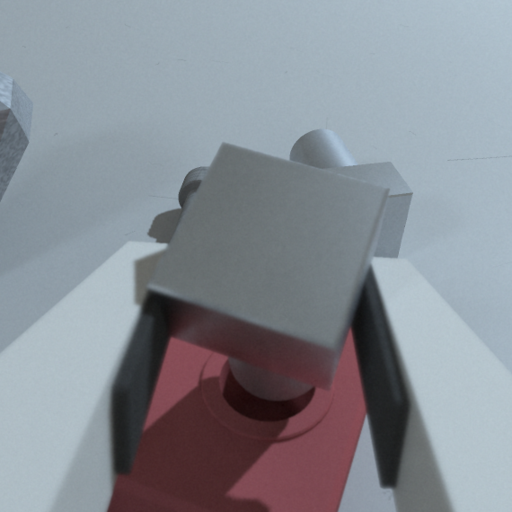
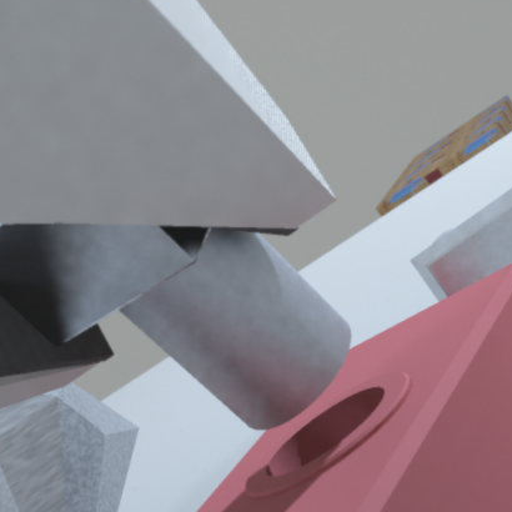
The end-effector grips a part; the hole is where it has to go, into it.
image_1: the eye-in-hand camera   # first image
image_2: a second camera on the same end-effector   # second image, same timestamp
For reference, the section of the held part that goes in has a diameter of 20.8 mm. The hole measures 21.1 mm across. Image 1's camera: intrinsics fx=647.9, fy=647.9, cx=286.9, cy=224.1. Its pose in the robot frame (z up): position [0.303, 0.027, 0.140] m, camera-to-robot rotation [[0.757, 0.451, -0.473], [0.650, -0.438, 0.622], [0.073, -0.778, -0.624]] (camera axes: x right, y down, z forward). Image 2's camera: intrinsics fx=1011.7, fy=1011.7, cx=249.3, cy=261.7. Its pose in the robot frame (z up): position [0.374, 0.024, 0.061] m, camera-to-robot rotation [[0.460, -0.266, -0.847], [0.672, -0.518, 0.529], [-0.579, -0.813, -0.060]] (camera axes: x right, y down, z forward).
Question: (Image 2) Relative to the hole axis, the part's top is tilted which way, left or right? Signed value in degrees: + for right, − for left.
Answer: -10
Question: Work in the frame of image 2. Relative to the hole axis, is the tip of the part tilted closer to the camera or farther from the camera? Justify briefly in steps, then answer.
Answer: If it were straight, the part would be seen about 80° from end-on
It's seen about 64° from end-on
Its top leans 80 - 64 = 16° closer to the camera, so its tip points farther from the camera
Answer: Farther
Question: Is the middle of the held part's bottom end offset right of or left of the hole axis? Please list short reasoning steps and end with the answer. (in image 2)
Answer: Tip at (295, 371), hole at (324, 430)
Gap along the axis ≈ 9.6 mm
Pushed straight in, it lands at (333, 425)
Its miss has a component of 10.4 px right
Scale that way ≈ 6.87 px/mm
Offset = 10.4 / 6.87 = 1.5 mm
Answer: Right
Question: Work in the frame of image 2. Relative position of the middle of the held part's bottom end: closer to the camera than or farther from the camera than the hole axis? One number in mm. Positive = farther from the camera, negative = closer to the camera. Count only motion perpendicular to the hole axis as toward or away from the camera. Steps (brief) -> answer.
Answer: Image 2: tip at (295, 371), hole at (324, 430)
Image 1: tip at (278, 351), hole at (267, 379)
Let g be the gap along the axis, d the offset away from image 2's camera, and s the offset to the right in image 2
s ≈ 1.5 mm
In image 2 it looks 9.2 mm out along the axis: 0.97 g + 0.23 d = 9.2
In image 1 it looks 5.9 mm out along the axis: 0.61 g + 0.73 d + 0.29 s = 5.9
Solving: g = 9.6 mm, d = -0.5 mm
Answer: -0.5
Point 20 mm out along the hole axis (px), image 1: (273, 316)
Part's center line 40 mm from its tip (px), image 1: (274, 256)
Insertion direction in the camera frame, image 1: [-0.07, 0.78, 0.62]
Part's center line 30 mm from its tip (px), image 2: (149, 233)
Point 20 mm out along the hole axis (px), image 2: (245, 319)
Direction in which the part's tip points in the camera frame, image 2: [0.67, 0.66, 0.34]
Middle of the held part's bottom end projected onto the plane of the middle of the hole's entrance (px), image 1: (275, 380)
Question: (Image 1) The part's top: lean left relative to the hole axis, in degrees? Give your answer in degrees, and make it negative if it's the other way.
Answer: 3
